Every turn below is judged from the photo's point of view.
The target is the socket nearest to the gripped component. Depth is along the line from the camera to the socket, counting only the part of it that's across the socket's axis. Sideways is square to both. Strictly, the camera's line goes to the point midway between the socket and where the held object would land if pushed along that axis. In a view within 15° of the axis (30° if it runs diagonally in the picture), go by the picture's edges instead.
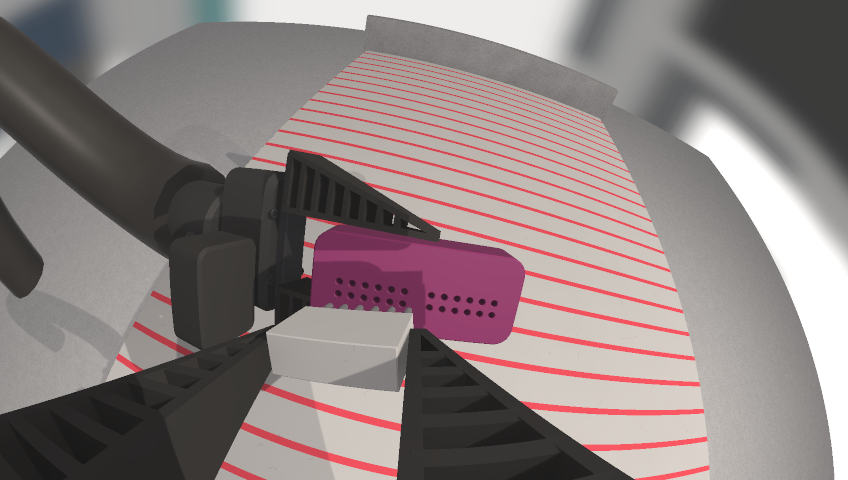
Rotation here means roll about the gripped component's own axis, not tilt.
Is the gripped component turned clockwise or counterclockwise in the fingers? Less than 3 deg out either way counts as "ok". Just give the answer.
ok
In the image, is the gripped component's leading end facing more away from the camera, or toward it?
away
